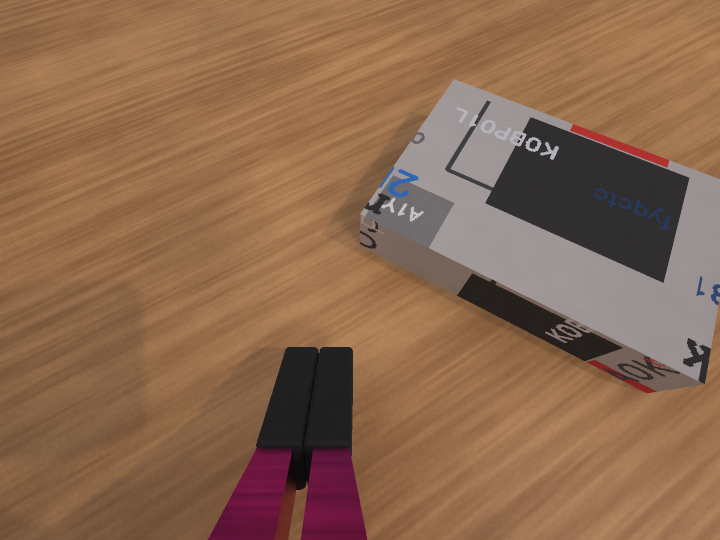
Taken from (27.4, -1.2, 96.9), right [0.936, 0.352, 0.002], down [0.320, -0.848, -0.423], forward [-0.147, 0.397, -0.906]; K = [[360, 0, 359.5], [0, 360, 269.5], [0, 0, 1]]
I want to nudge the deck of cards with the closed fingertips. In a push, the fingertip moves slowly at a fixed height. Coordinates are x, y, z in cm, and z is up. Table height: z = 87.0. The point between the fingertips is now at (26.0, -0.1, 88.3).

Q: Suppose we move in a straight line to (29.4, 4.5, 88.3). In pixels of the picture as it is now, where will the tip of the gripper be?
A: (501, 249)

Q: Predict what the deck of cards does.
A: It slides along with almost no turn.
